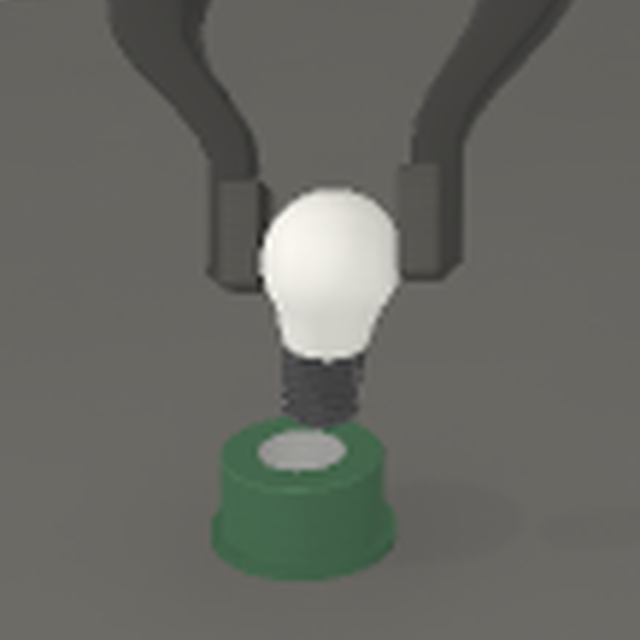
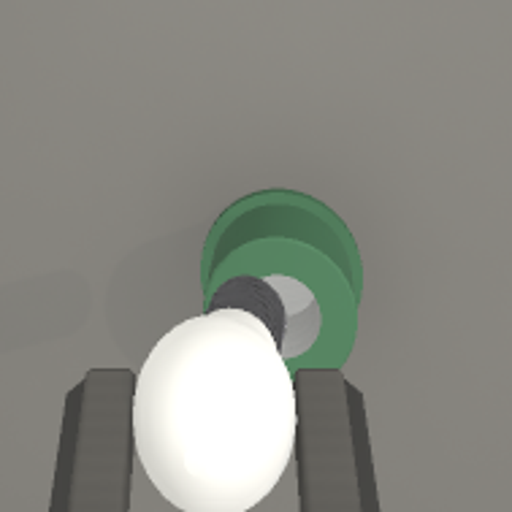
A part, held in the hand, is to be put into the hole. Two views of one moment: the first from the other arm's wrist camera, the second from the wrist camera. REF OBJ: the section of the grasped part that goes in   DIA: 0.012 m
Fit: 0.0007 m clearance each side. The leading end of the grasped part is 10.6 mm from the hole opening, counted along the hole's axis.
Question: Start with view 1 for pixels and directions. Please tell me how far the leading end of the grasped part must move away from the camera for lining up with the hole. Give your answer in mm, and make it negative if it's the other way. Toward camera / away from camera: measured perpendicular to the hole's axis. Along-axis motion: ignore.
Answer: 7
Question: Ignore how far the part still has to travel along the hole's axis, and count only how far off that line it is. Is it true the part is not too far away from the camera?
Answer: Yes
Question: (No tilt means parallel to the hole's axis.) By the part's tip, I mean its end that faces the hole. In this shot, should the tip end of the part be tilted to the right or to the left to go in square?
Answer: It should be tilted to the right.
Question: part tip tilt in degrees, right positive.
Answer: -4
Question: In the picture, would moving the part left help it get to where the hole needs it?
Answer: Yes
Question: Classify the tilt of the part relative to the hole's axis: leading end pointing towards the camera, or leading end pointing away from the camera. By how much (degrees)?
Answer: away, 7°
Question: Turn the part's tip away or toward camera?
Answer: toward
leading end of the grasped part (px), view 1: [320, 407]
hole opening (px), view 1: [300, 450]
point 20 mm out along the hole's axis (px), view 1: [297, 331]
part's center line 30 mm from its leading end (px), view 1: [333, 225]
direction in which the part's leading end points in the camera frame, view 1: [0.06, 0.77, 0.63]
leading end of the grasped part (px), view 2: [248, 315]
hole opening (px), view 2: [279, 316]
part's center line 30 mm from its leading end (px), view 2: [204, 438]
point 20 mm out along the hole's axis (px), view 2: [276, 401]
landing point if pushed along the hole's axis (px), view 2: [252, 278]
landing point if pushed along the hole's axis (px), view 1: [321, 470]
